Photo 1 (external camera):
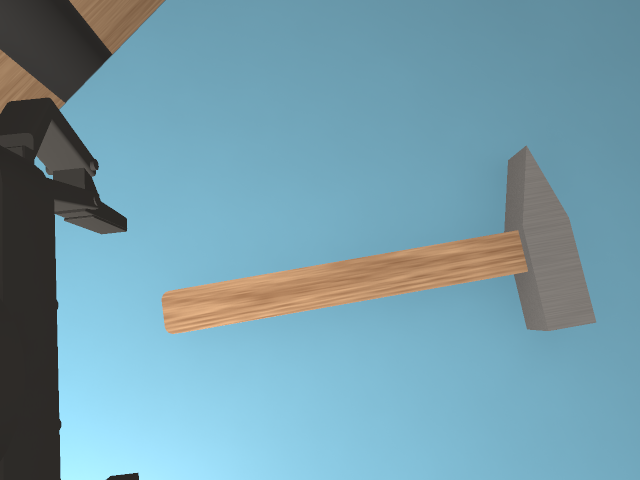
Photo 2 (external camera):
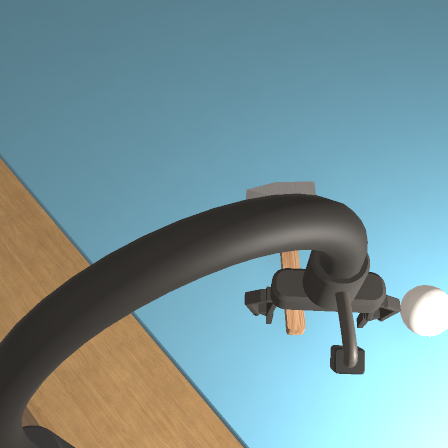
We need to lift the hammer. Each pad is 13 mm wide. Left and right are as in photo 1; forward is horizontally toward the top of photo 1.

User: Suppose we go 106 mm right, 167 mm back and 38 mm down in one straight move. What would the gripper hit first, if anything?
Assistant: The ball
